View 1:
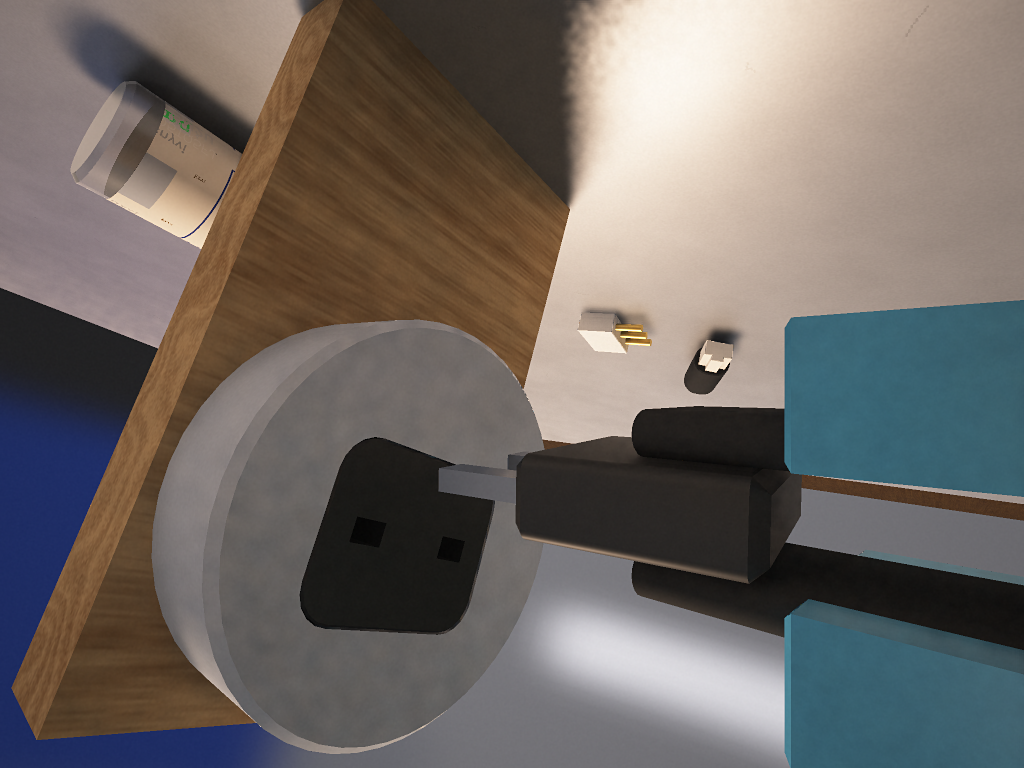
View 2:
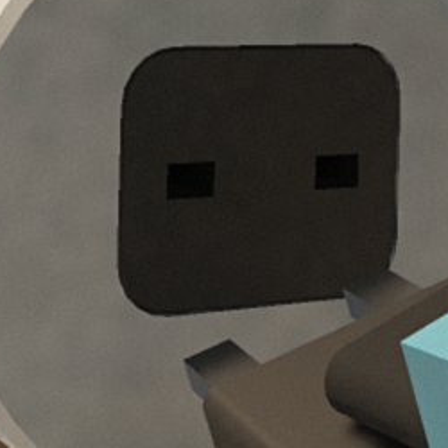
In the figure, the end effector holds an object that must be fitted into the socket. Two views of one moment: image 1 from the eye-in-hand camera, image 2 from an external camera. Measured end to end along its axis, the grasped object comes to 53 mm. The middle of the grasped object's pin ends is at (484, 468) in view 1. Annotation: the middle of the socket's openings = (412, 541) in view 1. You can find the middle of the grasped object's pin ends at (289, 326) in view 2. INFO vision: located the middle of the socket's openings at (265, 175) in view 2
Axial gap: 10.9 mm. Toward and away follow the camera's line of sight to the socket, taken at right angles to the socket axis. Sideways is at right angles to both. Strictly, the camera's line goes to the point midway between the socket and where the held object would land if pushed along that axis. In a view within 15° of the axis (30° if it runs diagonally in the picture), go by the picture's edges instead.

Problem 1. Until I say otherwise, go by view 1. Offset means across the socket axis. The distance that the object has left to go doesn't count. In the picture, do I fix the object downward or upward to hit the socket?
Fix it downward in the picture.
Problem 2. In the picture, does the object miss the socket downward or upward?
It misses upward in the picture.
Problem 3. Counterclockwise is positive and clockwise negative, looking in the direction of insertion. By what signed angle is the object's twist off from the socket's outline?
+20°
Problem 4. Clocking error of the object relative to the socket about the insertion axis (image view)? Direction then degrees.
CCW 20 deg
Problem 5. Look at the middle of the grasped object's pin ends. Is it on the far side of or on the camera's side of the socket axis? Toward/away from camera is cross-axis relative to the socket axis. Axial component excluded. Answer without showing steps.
far side
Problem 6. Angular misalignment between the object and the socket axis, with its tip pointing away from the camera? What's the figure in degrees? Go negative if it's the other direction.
-8
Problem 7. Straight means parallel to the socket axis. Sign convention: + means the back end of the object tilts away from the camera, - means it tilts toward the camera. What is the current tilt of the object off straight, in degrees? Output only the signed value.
+8
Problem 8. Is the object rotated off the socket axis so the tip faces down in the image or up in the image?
down
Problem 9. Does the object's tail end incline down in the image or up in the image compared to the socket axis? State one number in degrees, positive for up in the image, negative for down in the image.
3
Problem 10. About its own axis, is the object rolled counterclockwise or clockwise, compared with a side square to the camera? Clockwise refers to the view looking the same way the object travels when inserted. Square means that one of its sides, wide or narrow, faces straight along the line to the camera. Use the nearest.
counterclockwise
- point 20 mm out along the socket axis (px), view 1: (487, 565)
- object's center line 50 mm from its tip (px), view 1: (762, 504)
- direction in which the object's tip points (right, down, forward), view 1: [-0.84, -0.02, 0.54]
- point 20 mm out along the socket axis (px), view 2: (353, 201)
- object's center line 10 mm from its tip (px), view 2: (324, 351)
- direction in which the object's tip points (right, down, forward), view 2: [-0.35, -0.06, 0.94]
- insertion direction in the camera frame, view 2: [-0.47, 0.00, 0.88]
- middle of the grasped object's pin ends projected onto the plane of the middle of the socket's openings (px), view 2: (244, 306)
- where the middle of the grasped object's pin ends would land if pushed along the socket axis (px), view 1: (445, 462)
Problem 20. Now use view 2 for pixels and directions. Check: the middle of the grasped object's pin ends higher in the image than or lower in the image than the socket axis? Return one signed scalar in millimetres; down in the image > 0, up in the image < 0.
16.6
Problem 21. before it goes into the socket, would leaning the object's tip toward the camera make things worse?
no
